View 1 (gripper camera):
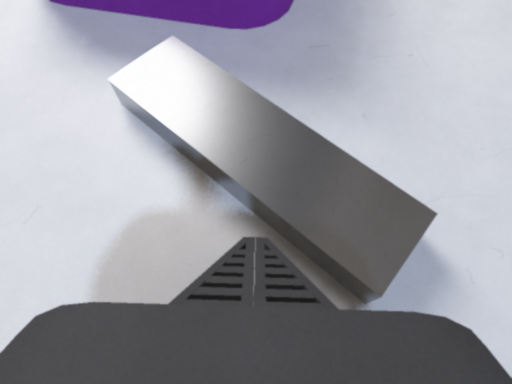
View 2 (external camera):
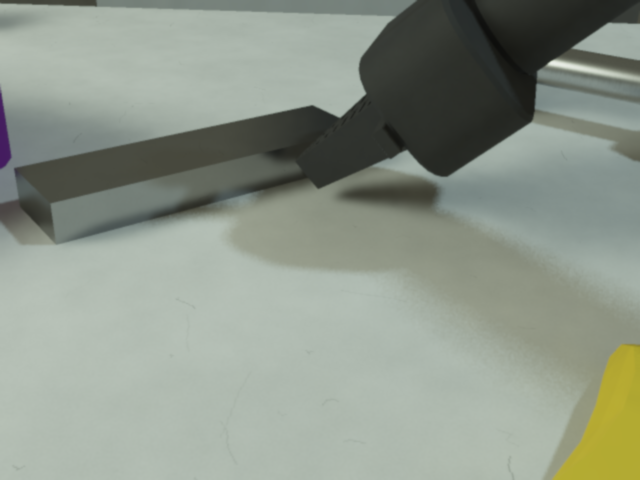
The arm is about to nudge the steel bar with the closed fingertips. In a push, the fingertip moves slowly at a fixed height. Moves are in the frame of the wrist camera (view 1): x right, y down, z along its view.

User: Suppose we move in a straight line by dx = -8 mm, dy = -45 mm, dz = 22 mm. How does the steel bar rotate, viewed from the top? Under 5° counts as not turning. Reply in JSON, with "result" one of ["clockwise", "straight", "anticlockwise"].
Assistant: {"result": "straight"}

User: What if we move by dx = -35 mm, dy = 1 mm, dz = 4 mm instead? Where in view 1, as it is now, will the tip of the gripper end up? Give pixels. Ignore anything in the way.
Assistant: (173, 255)

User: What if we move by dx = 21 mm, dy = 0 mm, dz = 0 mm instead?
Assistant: (305, 255)
